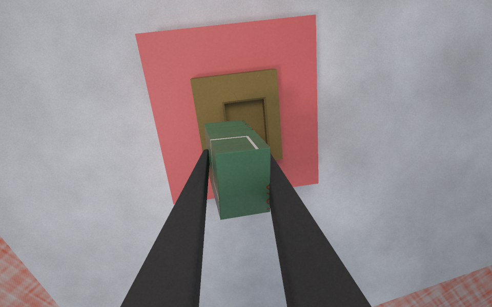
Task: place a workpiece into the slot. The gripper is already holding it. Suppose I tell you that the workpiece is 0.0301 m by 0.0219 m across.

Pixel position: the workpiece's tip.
(225, 147)
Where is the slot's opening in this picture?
(247, 127)
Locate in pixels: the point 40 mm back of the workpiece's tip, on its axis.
(241, 178)
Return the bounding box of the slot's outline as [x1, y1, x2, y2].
[224, 99, 268, 154]
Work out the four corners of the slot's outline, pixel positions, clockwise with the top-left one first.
(224, 104), (264, 99), (268, 149), (230, 154)
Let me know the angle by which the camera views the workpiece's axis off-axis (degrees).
21.7 degrees
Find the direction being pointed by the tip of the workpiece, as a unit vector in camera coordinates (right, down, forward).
[-0.23, -0.35, 0.91]
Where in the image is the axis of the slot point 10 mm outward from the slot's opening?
(248, 131)
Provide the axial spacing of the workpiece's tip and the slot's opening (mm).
22.1 mm
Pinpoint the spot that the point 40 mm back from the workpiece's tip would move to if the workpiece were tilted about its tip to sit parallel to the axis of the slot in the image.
(228, 176)
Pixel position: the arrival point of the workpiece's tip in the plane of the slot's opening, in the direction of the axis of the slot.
(224, 136)
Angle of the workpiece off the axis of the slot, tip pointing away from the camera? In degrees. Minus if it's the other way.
-3.2
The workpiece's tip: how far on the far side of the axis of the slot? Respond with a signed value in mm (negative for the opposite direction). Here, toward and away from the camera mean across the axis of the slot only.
2.3
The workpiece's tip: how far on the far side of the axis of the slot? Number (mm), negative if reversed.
2.3
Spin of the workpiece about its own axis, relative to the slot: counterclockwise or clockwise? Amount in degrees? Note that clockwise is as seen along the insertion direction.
clockwise, 4.2 degrees
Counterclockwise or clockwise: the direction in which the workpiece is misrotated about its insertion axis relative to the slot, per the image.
clockwise
